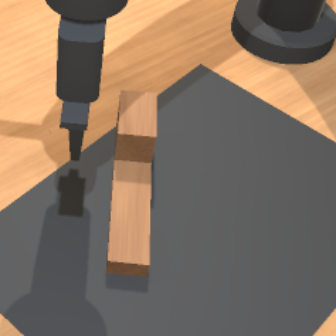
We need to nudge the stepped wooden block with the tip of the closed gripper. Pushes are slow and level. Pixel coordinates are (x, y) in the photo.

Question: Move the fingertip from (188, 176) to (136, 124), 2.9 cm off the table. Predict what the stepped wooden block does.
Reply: It slides, and turns counterclockwise by about 10° (seen from above).
